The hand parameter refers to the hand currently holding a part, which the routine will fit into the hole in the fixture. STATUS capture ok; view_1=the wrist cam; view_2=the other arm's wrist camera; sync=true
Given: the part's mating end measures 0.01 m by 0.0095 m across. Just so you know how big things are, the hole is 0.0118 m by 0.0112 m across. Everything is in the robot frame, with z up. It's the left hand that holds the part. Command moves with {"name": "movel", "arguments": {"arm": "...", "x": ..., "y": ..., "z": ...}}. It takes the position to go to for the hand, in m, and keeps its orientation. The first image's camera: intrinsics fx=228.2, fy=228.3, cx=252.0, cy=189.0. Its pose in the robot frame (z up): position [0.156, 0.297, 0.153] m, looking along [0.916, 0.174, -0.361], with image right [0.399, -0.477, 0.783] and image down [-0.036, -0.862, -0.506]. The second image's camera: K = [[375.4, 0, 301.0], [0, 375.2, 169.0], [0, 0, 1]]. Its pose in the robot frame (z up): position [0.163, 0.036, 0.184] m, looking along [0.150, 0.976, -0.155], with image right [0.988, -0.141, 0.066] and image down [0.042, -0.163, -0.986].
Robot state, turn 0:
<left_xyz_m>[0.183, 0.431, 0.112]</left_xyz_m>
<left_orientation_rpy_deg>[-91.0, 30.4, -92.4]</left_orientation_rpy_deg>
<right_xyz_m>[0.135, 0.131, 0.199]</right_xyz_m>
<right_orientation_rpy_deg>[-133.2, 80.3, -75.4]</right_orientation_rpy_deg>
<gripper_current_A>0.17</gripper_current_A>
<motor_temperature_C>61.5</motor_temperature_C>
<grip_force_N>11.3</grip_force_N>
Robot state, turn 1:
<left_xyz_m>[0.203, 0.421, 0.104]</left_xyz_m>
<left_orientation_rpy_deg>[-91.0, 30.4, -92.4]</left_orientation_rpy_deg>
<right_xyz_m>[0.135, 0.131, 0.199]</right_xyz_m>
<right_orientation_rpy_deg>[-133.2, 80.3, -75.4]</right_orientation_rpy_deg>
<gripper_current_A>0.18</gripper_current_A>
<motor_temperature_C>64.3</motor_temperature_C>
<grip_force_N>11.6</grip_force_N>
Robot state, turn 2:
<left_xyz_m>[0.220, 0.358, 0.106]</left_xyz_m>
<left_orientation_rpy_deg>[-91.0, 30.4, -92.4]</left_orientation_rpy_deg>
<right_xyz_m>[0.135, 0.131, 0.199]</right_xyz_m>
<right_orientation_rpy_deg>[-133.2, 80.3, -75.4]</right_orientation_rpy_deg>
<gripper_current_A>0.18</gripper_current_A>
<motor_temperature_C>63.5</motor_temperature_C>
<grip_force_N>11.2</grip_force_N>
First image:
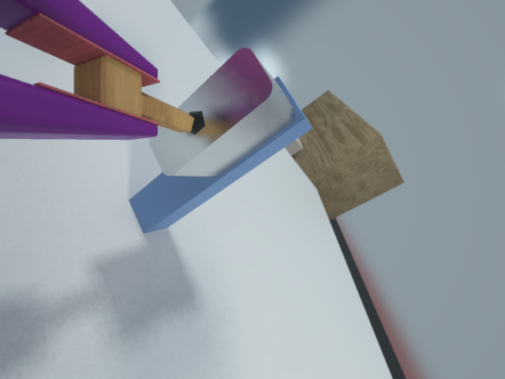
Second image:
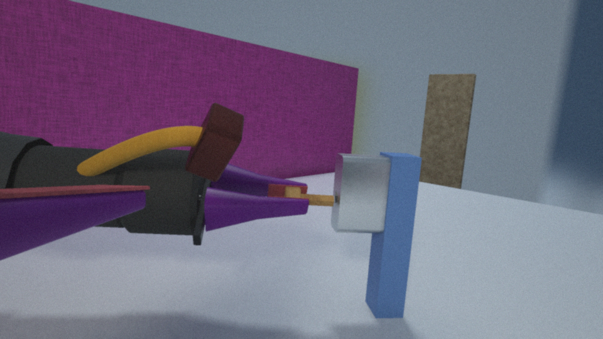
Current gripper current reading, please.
0.18 A
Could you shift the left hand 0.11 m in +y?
{"name": "movel", "arguments": {"arm": "left", "x": 0.220, "y": 0.468, "z": 0.106}}
